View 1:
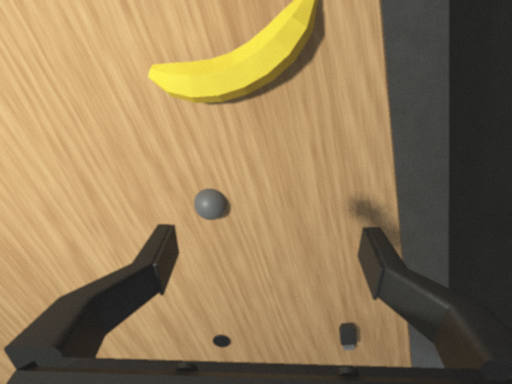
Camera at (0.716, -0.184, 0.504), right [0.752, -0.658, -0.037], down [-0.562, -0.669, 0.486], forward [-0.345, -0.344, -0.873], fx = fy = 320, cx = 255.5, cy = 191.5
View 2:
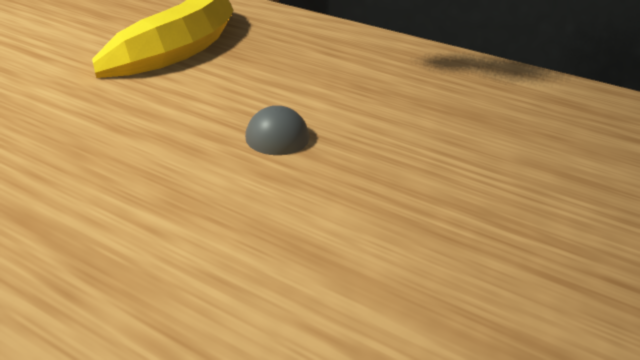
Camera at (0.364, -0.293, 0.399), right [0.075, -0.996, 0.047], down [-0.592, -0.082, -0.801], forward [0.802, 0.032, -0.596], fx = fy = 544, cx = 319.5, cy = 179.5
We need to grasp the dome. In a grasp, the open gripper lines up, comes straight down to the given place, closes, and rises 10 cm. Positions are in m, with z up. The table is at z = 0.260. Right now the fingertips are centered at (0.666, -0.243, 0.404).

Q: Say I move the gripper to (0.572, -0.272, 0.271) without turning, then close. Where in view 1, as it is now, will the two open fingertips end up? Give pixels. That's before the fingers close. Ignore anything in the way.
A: (169, 221) and (249, 222)

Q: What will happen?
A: It slips out of the fingers as they lift.
